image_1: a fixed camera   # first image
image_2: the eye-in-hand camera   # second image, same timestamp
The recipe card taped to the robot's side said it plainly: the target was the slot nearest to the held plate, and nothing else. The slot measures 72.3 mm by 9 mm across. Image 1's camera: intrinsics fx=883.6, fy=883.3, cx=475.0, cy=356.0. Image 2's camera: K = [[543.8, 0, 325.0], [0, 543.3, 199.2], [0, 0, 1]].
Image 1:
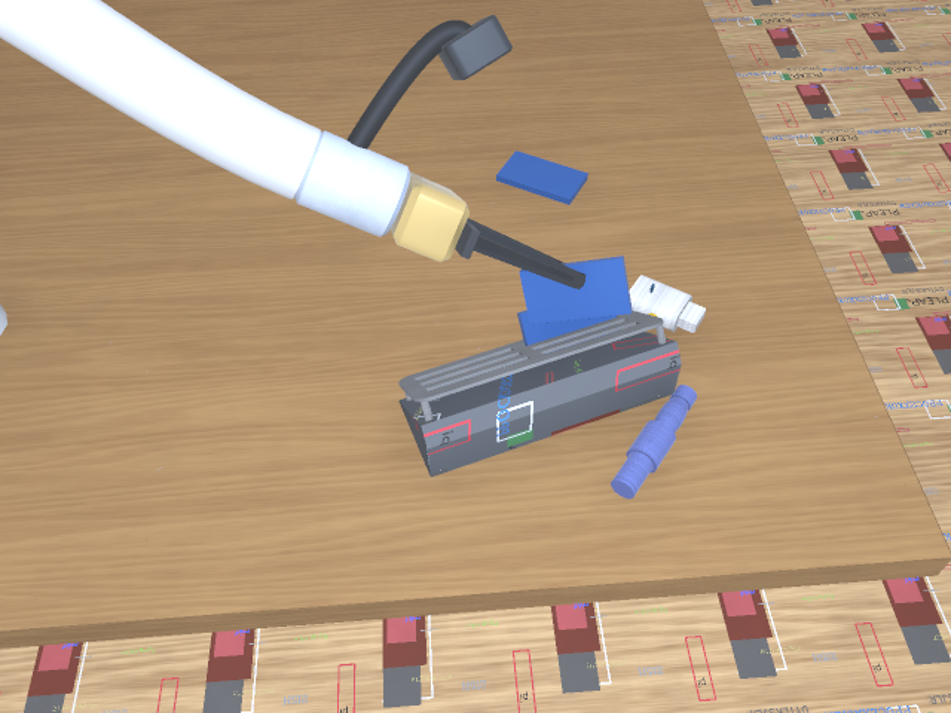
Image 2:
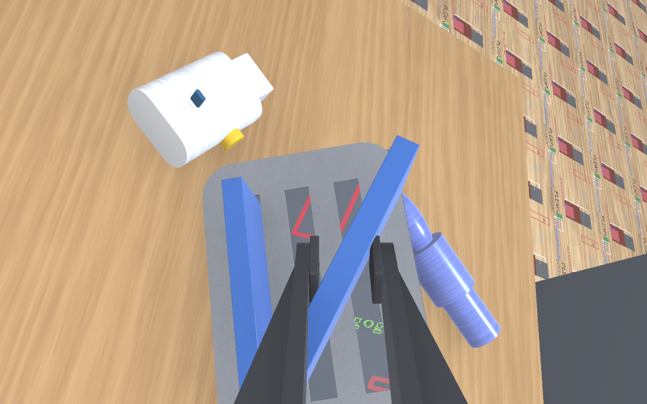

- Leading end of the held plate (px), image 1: (580, 317)
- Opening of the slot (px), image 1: (590, 337)
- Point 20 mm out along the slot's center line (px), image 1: (584, 309)
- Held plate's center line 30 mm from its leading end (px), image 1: (572, 275)
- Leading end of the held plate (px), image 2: (345, 282)
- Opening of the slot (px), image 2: (361, 279)
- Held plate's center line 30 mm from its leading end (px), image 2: (348, 261)
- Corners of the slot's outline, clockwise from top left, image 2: (333, 182), (357, 178), (393, 389), (365, 393)
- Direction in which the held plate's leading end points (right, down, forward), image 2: [0.00, 0.32, 0.95]
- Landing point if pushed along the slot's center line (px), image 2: (347, 288)
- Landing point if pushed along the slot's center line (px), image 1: (584, 337)

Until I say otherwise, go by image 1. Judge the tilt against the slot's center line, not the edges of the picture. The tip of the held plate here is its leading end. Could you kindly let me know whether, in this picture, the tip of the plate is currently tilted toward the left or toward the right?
The tip is tilted toward the left.

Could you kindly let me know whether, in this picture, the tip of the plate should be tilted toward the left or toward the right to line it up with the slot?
The tip should be tilted toward the right.

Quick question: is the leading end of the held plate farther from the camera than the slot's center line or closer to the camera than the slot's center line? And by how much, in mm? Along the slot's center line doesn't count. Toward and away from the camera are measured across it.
Farther, 4.1 mm

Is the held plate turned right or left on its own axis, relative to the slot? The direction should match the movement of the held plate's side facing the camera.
Left

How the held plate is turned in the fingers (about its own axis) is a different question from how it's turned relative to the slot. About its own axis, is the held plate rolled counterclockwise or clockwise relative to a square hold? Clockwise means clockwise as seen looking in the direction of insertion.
Clockwise

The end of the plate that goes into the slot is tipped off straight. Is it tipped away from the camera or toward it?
away

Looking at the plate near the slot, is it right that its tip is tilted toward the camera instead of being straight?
No

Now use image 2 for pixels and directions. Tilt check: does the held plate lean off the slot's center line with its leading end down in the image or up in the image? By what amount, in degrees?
Down, 1.3 deg

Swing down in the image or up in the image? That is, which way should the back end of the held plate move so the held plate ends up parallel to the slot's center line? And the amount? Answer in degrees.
Down, 1.3 deg
